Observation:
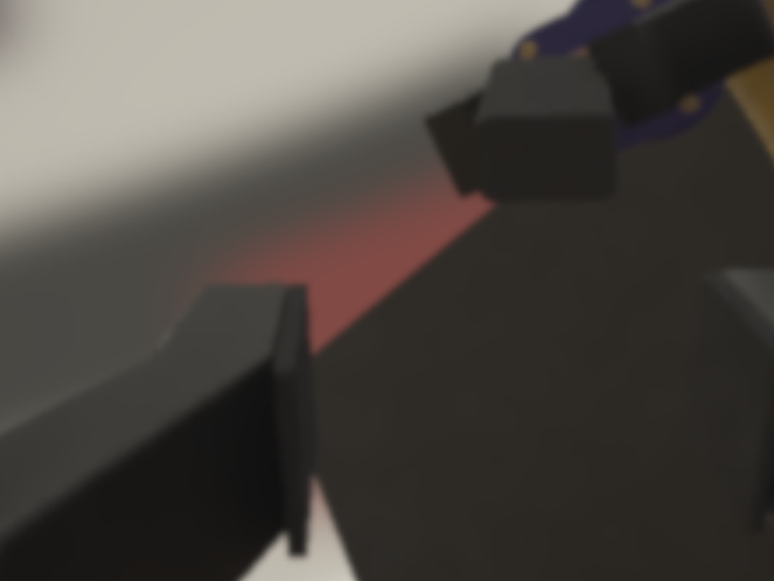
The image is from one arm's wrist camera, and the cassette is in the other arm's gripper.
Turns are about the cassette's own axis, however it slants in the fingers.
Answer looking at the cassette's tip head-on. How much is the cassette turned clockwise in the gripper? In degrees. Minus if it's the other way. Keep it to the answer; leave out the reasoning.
25.1
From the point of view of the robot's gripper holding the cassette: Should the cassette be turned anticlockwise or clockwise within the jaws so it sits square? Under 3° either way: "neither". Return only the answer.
Clockwise
